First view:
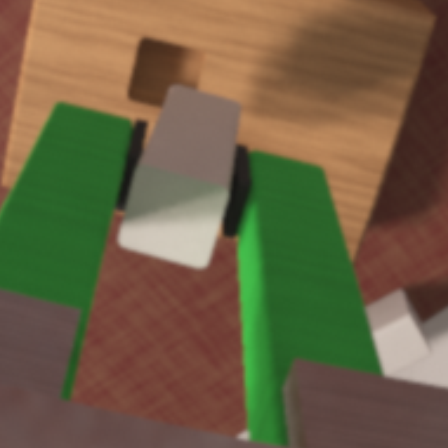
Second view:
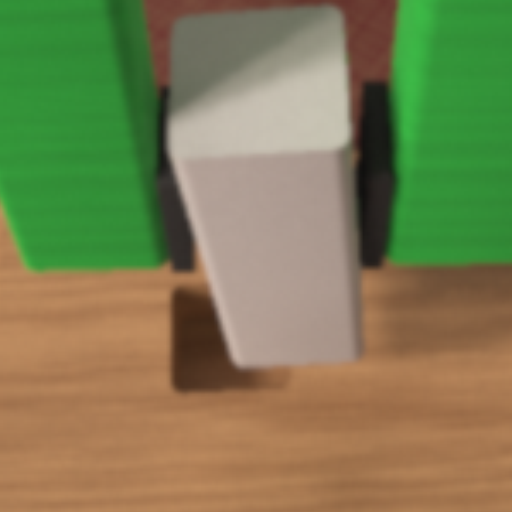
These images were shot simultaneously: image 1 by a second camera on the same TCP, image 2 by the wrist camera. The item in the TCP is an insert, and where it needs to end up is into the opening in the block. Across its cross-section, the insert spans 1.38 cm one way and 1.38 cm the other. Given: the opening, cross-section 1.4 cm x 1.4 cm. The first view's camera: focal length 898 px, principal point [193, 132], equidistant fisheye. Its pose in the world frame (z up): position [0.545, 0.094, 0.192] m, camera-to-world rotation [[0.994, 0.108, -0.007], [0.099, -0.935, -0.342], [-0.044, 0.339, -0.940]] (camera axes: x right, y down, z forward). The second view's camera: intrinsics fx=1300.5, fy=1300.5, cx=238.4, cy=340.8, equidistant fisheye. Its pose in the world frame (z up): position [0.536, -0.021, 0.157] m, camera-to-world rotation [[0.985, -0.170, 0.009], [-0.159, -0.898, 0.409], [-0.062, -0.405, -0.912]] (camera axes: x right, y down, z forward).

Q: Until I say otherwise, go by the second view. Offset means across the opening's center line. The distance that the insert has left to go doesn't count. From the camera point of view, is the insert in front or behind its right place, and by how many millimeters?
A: In front, 4 mm

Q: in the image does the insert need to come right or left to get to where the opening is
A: left
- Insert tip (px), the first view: [198, 126]
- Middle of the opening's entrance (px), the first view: [166, 76]
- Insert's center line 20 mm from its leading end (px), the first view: [187, 164]
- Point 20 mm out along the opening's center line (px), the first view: [158, 106]
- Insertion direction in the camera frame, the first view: [0.04, -0.34, 0.94]
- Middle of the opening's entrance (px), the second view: [229, 336]
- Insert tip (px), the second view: [297, 304]
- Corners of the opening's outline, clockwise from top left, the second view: [170, 285], [286, 279], [291, 388], [170, 394]
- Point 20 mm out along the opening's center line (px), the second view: [216, 257]
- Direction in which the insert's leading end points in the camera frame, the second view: [0.11, 0.40, 0.91]
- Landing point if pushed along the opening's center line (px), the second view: [300, 360]
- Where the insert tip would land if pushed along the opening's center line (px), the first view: [200, 101]
